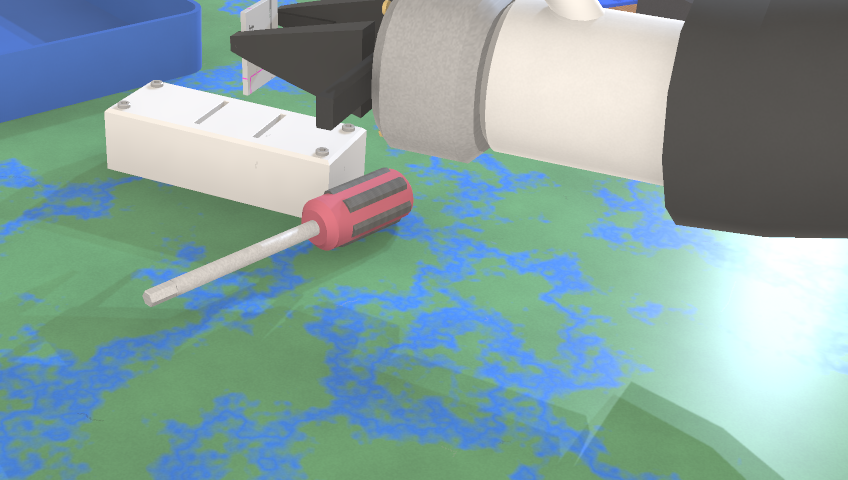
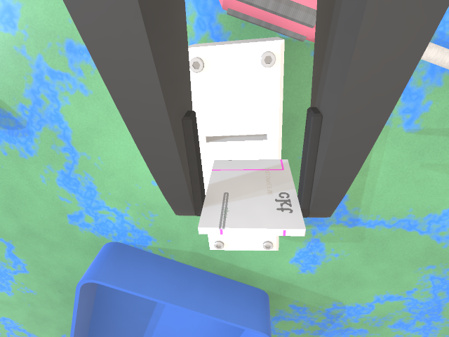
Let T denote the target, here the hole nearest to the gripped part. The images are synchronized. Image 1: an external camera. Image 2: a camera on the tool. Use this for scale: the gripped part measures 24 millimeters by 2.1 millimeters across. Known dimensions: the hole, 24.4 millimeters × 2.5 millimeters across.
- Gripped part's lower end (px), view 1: (261, 84)
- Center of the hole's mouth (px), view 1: (269, 125)
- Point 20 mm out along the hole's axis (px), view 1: (270, 77)
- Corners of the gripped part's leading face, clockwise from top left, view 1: (243, 95), (273, 73), (278, 74), (248, 96)
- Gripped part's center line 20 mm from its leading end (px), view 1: (260, 34)
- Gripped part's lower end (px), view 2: (250, 162)
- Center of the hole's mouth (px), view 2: (236, 138)
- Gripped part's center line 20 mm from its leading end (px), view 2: (250, 199)
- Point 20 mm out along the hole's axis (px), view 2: (233, 161)
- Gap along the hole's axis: 19 mm
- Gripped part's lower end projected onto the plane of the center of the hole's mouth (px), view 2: (250, 139)
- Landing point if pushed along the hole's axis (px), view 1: (260, 130)
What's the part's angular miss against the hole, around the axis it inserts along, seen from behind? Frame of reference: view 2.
2 degrees clockwise
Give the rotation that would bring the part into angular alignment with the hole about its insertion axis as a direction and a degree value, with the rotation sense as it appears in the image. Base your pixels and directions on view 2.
anticlockwise 2 deg
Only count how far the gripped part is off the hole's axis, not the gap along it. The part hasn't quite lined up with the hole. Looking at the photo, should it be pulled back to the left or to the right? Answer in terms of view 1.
It should be pulled back to the right.
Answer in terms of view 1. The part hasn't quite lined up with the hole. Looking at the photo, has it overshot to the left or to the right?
It has overshot to the left.
